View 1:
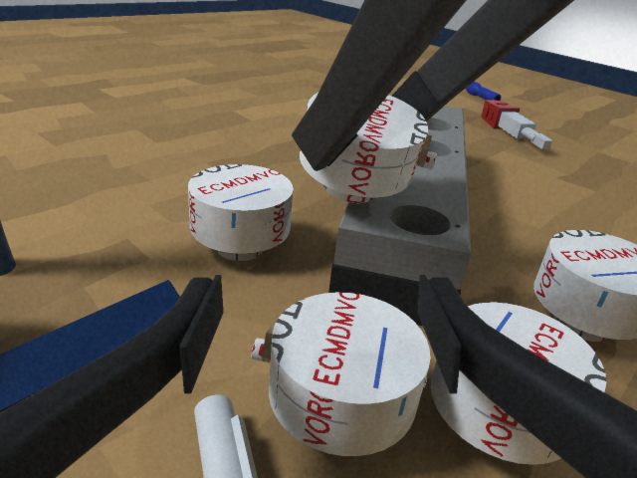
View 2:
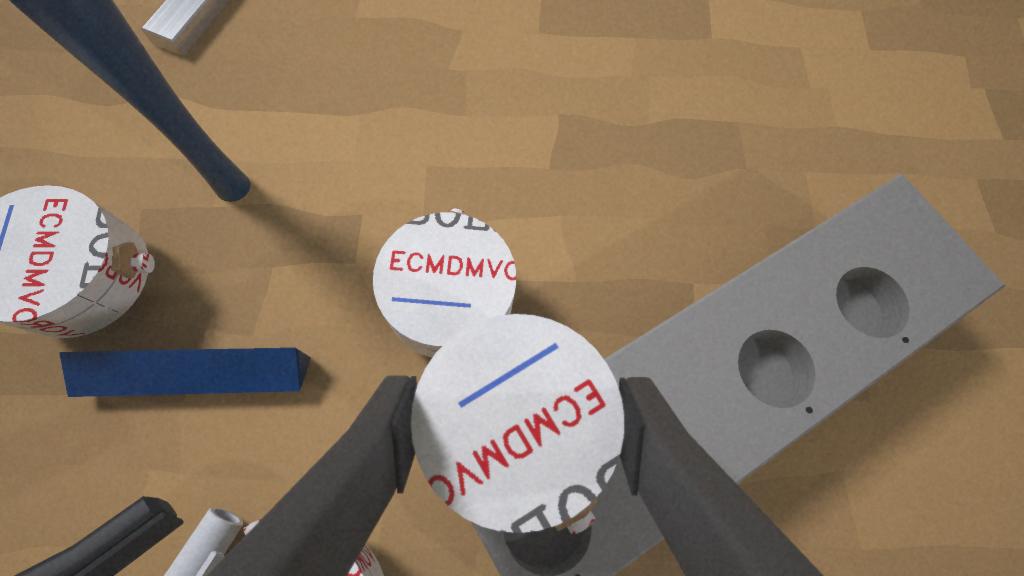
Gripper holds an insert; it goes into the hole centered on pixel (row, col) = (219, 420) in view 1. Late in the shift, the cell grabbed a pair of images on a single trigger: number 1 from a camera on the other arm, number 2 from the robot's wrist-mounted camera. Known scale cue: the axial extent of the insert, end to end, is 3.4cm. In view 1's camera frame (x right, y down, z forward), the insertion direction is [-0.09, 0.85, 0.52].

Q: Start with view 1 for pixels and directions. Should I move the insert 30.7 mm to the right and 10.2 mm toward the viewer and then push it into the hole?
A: No. Swing the insert's back end 6° to the left and 9° away from the viewer, pivoting on its leading end. Then make that move, and slide it straight in.
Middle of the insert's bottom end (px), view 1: (350, 186)
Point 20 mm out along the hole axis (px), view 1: (430, 174)
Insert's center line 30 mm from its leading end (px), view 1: (366, 123)
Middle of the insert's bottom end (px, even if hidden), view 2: (517, 409)
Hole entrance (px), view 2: (547, 526)
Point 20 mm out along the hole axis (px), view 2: (557, 535)
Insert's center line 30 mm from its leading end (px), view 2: (517, 418)
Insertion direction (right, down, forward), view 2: [-0.06, 0.31, 0.95]
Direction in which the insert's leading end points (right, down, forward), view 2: [0.01, 0.15, 0.99]
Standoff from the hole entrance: 4.6 mm
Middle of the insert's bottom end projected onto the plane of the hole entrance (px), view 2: (516, 411)
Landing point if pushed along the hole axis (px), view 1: (349, 196)

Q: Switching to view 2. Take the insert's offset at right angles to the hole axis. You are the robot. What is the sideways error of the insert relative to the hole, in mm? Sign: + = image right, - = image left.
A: -8.6 mm
